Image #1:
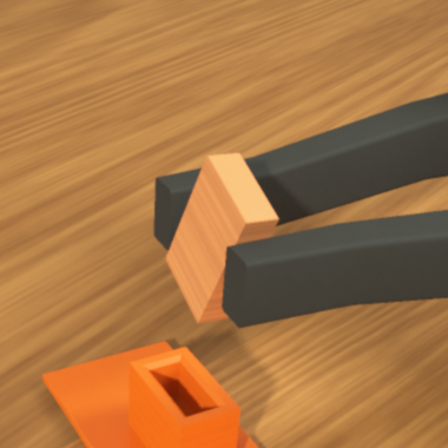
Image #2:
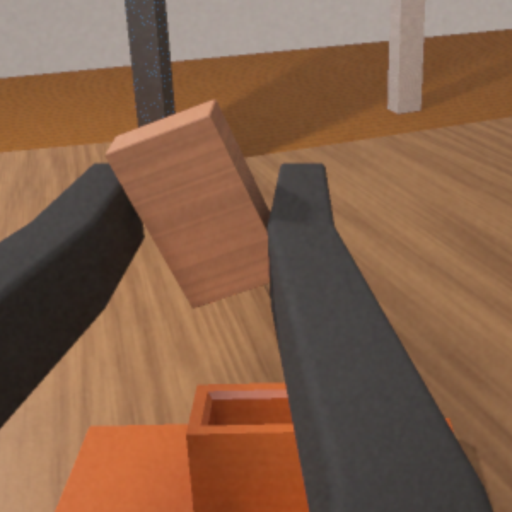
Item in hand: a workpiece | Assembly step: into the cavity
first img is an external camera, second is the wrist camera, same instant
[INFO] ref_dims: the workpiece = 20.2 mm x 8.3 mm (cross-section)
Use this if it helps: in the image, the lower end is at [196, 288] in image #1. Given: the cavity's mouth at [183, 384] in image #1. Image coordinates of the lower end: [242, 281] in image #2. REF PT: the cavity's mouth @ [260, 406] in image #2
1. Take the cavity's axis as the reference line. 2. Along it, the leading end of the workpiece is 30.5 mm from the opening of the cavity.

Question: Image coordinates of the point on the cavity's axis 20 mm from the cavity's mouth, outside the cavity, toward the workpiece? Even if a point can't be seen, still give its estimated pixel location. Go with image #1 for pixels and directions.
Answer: [186, 320]
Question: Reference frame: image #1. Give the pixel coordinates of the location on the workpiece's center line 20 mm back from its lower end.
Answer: [221, 233]
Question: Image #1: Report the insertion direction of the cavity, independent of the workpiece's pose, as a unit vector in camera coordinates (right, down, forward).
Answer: [-0.03, 0.84, 0.55]
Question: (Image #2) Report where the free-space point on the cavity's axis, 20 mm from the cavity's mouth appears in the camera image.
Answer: [256, 325]
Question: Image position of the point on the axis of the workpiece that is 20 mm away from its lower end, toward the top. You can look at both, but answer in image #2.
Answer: [197, 196]
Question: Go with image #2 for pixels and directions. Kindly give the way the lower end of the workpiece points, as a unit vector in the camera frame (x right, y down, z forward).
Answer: [0.36, 0.82, 0.45]
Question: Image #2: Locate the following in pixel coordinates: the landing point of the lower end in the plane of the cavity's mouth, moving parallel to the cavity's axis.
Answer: [249, 409]
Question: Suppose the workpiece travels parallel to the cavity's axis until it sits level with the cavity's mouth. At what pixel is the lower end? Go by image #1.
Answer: [190, 388]
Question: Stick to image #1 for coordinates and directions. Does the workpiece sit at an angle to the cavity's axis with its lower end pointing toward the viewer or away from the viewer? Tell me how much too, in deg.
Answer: 16 degrees away
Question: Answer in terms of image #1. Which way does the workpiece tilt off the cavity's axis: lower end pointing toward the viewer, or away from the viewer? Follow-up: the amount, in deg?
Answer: 16 degrees away
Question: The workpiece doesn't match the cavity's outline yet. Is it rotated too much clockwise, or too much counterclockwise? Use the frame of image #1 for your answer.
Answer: It's rotated too much clockwise.
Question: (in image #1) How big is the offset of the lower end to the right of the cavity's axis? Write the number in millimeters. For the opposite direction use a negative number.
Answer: 1.8
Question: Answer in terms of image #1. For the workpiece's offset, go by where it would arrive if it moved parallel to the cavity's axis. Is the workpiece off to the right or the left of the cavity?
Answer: It's off to the right.
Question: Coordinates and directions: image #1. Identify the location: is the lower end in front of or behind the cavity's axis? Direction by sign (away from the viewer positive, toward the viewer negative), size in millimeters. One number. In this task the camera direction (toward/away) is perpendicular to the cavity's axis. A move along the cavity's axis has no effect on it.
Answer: -1.4
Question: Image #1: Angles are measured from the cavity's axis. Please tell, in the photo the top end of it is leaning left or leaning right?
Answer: right
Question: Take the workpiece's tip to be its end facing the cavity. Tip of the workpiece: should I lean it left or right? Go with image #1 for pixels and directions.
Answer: Right.
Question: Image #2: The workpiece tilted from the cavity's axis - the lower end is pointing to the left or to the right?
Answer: Right
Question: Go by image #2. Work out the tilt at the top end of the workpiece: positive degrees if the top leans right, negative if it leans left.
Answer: -21°
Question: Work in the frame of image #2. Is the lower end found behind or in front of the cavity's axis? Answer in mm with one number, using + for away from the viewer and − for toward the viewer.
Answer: -0.6
